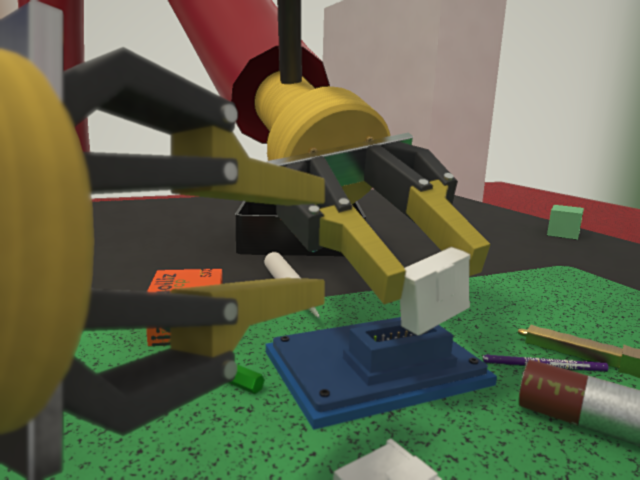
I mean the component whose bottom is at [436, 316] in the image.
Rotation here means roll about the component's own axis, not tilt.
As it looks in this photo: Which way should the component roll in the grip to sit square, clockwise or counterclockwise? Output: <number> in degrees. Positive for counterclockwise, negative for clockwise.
-11
